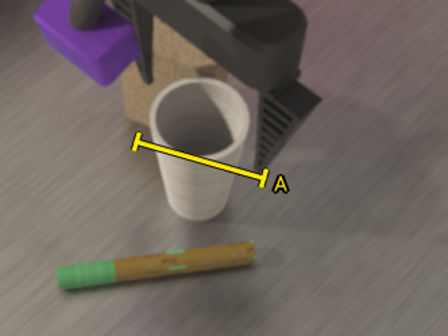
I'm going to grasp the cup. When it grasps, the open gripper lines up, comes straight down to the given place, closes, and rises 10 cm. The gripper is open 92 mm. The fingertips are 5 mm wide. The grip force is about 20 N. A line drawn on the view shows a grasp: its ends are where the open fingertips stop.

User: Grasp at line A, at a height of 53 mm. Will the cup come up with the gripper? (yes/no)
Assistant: yes
